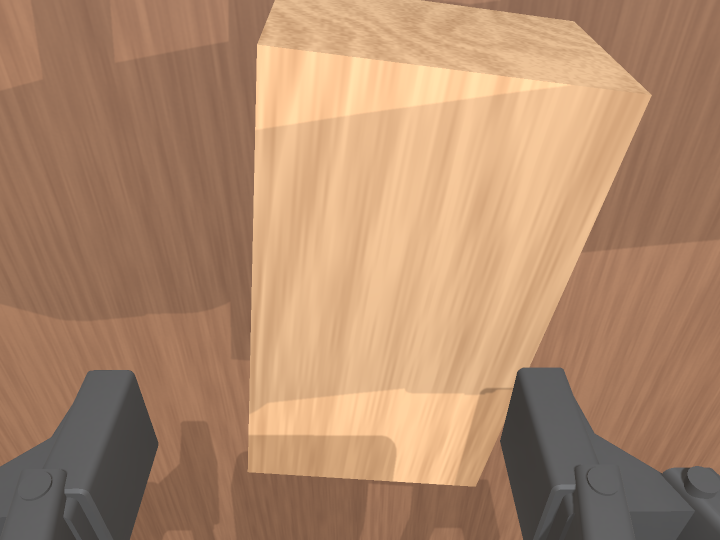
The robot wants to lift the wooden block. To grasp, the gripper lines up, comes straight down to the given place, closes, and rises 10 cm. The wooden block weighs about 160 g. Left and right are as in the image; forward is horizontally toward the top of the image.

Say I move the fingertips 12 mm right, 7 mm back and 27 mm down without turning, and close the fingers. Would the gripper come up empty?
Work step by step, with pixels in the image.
Open fingertips: [238, 335] and [530, 334]
Their height above the table: 27 mm
Way in: clear.
The fingers overlap it by 13 mm from their tips.
Width at the pads: 63 mm
Once gripped, the pads press on it about 5° from head-on.
Weight: about 160 g
Center of mass: [393, 271], 14 mm horizontally from the middle of where it's gripped
The pads can hold that.
Answer: No.
